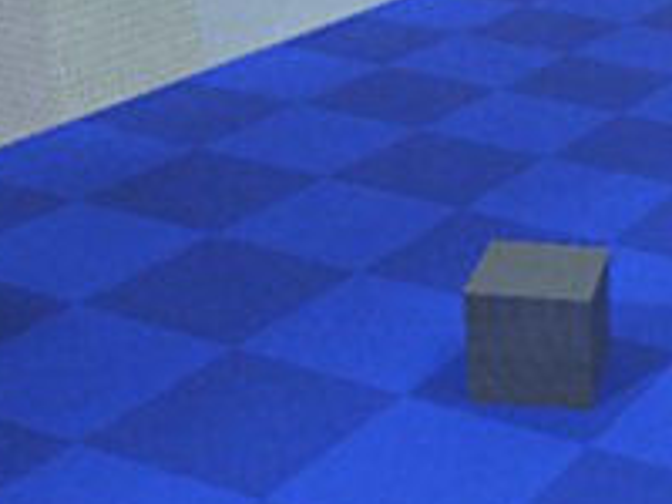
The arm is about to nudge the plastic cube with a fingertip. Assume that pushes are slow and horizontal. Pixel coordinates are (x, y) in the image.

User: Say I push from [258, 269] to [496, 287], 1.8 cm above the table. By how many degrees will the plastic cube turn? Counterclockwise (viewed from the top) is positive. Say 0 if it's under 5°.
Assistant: 0

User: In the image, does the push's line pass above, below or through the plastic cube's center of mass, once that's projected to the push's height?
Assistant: Through it

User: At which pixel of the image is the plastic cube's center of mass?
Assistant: [540, 323]

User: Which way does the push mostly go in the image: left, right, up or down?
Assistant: right
